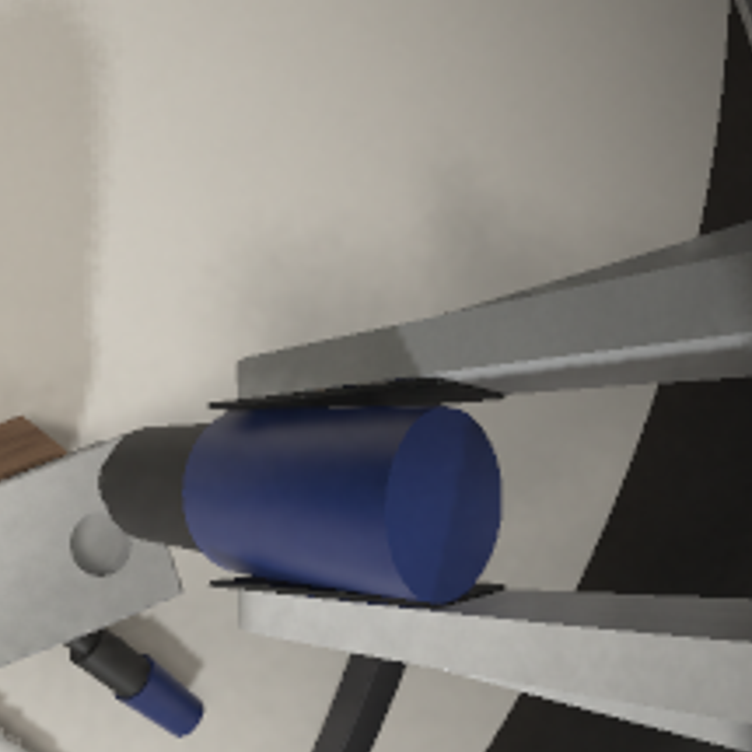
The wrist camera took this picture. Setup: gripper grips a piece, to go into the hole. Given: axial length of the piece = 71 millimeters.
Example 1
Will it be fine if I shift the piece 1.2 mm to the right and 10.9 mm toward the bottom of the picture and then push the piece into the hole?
No. Swing the piece's rear end 12.4° to the left and 4.5° toward the top of the picture, pivoting on its tip. Then make that move, and slide it straight in.

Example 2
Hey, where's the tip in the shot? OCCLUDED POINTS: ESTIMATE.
(126,482)

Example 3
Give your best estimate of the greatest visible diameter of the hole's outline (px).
65 px

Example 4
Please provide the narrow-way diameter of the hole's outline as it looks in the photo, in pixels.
62 px

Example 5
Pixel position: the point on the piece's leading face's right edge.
(153,481)

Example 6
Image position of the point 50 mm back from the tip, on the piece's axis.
(316,495)

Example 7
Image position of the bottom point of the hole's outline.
(101,576)

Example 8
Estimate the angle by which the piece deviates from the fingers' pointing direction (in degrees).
16.9°

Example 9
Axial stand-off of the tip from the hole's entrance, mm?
Unclear when looking along the axis: probably 17 to 34 mm. A look from the side would help.

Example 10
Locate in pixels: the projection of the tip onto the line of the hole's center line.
(133,547)

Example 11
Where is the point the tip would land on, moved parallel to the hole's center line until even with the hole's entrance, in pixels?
(95,488)
